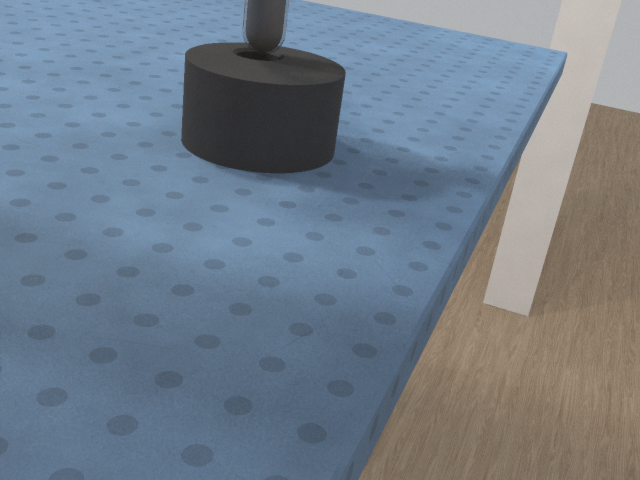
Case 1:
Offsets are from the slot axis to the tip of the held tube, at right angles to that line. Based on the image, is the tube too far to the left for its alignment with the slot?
No

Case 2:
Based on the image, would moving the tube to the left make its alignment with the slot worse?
No
